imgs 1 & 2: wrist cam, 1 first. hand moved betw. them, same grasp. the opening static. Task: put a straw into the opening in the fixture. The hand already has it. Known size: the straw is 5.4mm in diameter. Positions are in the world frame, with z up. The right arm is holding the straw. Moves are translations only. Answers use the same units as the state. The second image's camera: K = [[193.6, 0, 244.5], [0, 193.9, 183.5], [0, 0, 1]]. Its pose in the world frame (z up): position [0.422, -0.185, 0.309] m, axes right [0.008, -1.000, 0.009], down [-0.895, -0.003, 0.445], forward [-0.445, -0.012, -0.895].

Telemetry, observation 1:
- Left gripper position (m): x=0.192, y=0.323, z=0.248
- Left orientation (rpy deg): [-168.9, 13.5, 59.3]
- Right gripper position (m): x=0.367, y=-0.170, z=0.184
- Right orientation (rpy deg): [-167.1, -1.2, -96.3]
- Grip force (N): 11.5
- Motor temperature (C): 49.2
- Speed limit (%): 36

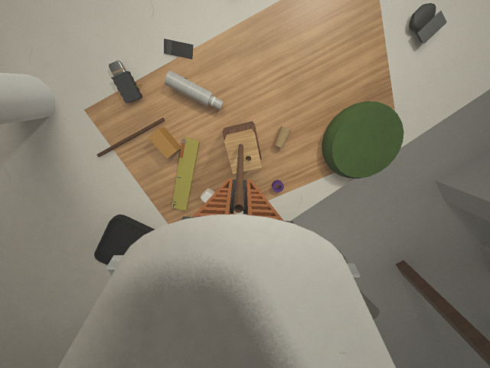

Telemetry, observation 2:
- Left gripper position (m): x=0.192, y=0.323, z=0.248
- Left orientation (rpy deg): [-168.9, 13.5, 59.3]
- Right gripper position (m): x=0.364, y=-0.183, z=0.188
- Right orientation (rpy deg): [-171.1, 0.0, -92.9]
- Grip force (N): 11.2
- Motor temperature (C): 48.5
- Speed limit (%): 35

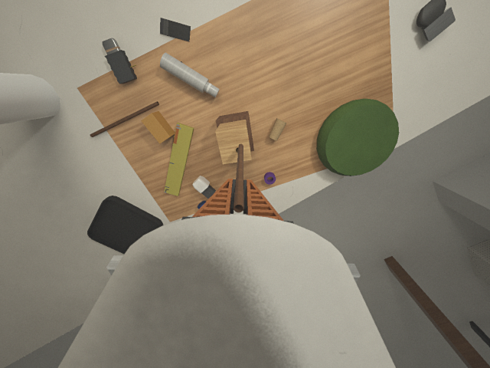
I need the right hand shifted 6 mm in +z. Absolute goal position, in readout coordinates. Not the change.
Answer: x=0.364, y=-0.183, z=0.194
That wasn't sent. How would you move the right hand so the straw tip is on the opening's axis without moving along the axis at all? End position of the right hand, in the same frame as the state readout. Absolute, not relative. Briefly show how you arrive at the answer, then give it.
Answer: Now at x=0.364, y=-0.183, z=0.188
Move by x=-0.006, y=0.003, z=0.000
x: 0.364 - 0.006 = 0.358
y: -0.183 + 0.003 = -0.180
z: 0.188 + 0.000 = 0.188
Answer: x=0.358, y=-0.180, z=0.188
